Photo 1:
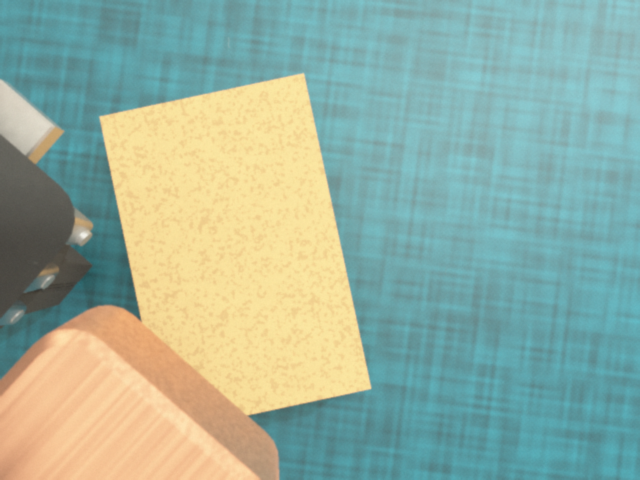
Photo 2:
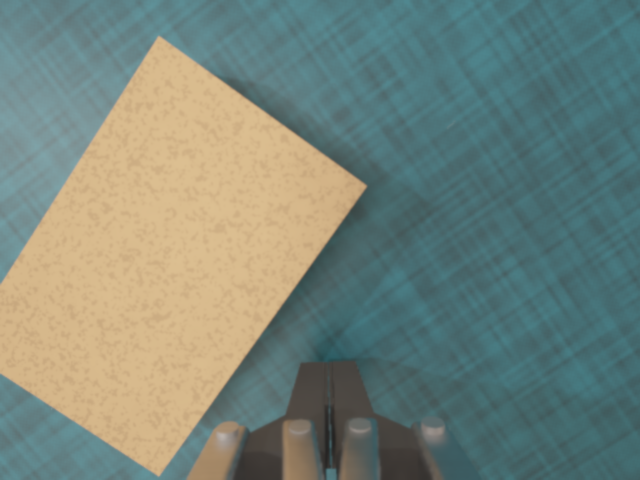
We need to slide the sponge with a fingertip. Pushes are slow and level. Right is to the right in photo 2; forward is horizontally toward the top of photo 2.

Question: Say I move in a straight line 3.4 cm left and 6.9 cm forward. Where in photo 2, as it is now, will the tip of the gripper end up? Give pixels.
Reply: (214, 163)

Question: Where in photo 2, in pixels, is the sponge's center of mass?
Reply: (177, 260)

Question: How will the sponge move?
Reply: It slides, and turns counterclockwise by about 40° (seen from above).

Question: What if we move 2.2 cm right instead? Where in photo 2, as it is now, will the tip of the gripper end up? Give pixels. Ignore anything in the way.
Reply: (398, 388)

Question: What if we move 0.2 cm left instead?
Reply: (323, 388)

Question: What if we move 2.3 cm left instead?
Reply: (255, 388)
